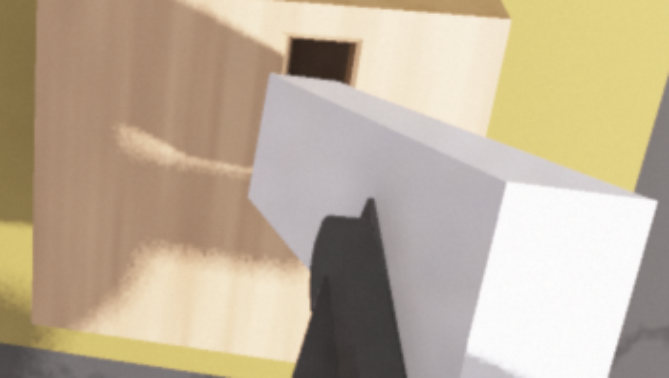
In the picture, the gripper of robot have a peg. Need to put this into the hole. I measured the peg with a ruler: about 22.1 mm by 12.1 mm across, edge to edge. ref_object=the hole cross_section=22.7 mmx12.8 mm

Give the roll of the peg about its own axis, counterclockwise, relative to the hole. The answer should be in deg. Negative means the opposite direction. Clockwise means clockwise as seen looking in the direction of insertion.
-4

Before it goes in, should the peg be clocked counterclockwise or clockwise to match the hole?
counterclockwise

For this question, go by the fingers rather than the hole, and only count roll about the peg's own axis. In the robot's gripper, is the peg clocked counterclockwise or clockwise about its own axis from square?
Clockwise

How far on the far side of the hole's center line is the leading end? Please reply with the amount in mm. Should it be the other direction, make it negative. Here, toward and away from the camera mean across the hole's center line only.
+2.6

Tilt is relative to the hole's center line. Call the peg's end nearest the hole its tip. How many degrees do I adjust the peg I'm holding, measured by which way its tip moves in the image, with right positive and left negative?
13°

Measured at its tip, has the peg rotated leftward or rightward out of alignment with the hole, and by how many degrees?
Leftward, 13°

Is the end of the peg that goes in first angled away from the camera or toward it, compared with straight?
away

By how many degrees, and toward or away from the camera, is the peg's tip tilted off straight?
12 degrees, away from the camera.
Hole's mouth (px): [312, 100]
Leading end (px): [292, 140]
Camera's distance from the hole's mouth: 21.5 cm
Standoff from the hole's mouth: 17.1 mm
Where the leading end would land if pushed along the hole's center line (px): [297, 111]
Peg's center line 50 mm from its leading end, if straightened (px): [271, 257]
